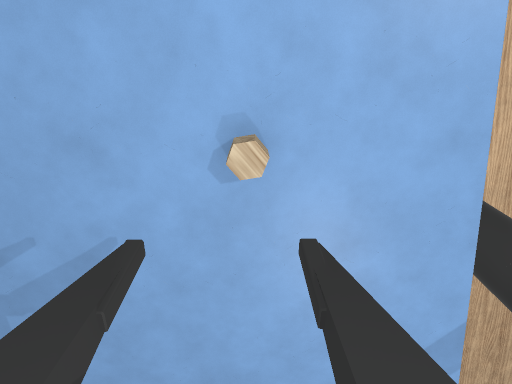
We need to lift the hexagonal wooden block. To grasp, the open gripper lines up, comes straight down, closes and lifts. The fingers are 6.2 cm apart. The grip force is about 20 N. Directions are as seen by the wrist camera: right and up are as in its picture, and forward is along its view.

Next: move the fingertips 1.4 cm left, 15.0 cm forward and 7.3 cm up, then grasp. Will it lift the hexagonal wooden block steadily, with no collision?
No.
